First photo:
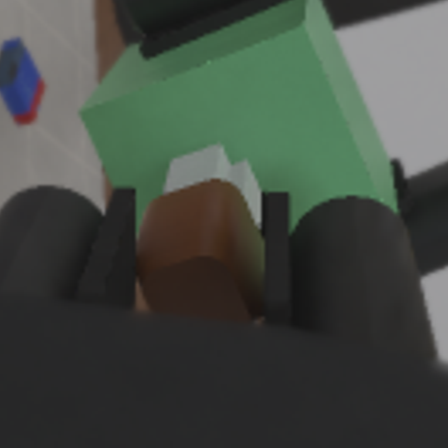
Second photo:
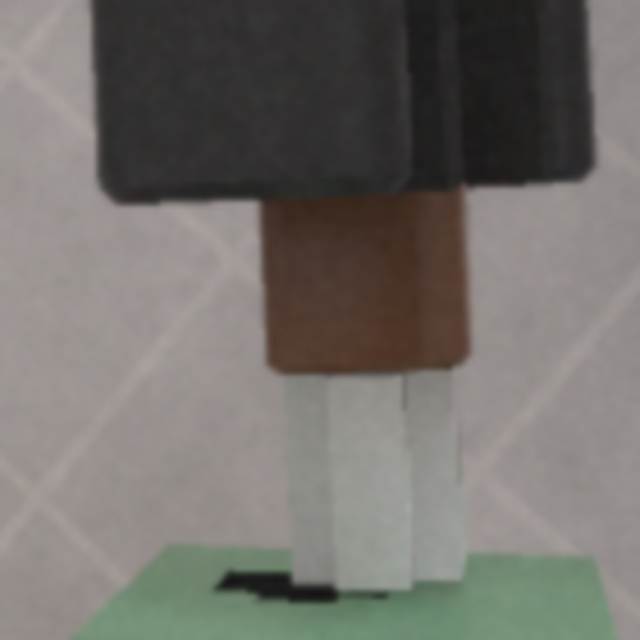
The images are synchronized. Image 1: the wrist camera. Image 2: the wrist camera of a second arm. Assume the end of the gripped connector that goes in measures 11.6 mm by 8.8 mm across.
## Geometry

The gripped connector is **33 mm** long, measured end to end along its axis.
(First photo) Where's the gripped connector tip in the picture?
[213, 190]

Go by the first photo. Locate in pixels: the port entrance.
[232, 223]

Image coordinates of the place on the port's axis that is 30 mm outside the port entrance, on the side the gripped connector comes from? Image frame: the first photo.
[208, 322]

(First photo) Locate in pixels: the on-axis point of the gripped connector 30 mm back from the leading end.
[198, 294]

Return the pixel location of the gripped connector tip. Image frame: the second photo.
[381, 574]

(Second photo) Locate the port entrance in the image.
[304, 583]

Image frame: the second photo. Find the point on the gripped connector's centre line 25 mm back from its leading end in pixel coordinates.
[365, 220]

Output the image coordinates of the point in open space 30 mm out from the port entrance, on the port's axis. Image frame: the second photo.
[309, 158]

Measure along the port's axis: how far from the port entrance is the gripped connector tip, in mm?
0.8 mm

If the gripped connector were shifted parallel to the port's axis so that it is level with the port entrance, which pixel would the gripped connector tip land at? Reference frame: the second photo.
[381, 585]

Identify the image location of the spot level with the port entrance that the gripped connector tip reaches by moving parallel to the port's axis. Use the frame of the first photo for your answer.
[214, 188]

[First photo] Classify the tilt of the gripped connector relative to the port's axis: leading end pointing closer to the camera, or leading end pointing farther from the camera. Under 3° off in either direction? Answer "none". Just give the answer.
none

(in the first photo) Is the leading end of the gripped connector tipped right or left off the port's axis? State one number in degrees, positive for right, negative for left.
-3

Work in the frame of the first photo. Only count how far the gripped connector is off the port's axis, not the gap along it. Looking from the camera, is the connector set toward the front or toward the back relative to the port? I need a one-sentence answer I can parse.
It is set toward the front.
